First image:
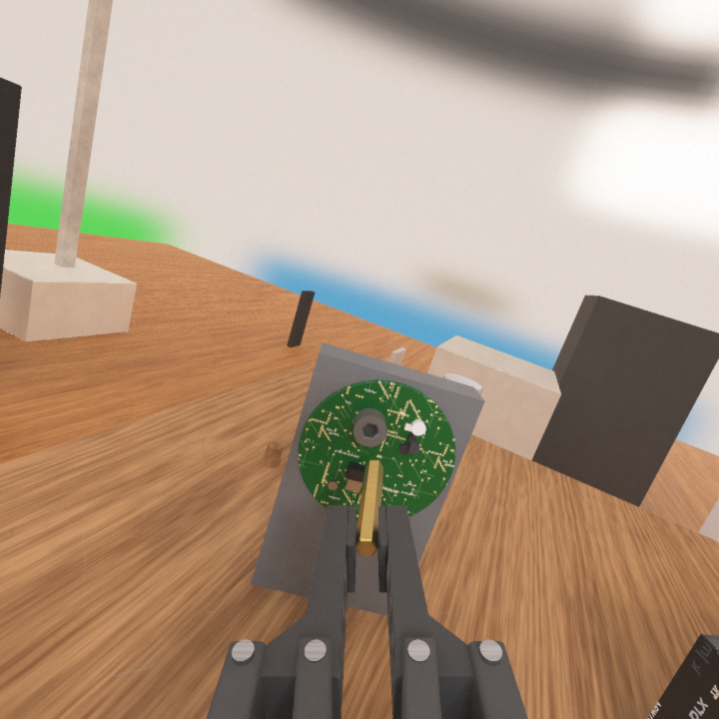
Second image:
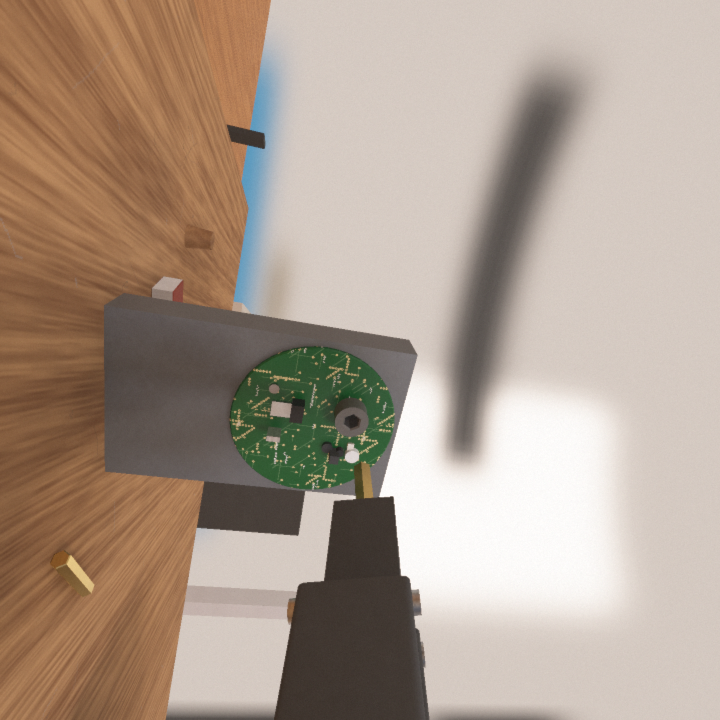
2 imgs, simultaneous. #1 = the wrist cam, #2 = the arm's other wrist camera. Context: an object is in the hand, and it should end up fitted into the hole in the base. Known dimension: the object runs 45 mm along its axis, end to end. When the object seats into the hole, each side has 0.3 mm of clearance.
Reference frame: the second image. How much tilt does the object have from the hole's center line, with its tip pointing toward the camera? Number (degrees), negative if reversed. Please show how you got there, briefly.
If it were straight, the object would be seen about 38° from end-on
It's seen about 32° from end-on
Its tail end leans 38 - 32 = 6° toward the camera, so its tip points away from the camera
So: -6
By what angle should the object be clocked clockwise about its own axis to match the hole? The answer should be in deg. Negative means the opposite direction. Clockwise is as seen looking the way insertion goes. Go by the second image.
18
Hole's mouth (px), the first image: (370, 431)
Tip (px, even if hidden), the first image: (374, 466)
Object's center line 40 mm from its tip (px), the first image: (367, 536)
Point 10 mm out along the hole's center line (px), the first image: (371, 441)
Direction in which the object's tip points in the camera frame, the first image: [0.07, -0.30, 0.95]
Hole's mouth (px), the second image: (351, 422)
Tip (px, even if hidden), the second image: (362, 468)
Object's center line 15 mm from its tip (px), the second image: (363, 490)
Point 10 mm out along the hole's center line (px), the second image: (353, 433)
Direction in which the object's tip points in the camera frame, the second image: [-0.06, -0.28, 0.96]
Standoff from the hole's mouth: 35.3 mm
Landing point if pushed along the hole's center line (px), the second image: (355, 422)
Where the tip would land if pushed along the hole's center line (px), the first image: (371, 428)
